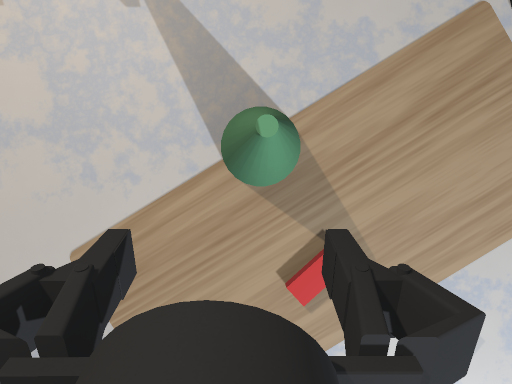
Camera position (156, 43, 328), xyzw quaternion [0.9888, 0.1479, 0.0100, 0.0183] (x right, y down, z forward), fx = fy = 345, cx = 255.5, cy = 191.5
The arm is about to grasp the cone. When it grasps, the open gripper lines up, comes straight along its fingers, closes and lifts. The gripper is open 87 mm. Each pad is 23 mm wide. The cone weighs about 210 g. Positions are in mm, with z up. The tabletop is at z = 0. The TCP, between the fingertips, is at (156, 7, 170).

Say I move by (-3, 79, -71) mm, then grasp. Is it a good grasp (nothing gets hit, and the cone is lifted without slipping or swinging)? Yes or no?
Yes

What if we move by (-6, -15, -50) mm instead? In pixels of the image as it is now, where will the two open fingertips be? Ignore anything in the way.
(144, 254) and (288, 254)

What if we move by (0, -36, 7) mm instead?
(105, 332) and (302, 332)

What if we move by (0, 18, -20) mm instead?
(156, 210) and (325, 210)

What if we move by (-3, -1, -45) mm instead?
(155, 236) and (302, 236)
